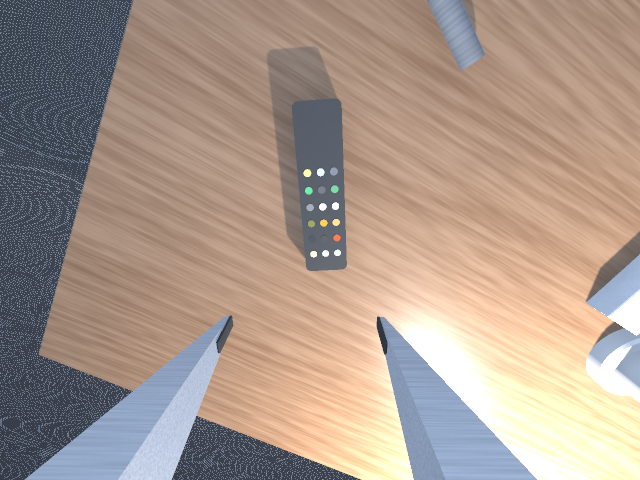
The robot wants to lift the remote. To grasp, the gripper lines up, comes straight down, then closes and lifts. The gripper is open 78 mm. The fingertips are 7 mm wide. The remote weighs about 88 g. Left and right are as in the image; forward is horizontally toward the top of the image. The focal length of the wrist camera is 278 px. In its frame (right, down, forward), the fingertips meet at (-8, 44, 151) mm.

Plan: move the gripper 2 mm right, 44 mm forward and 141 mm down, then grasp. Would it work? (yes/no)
yes
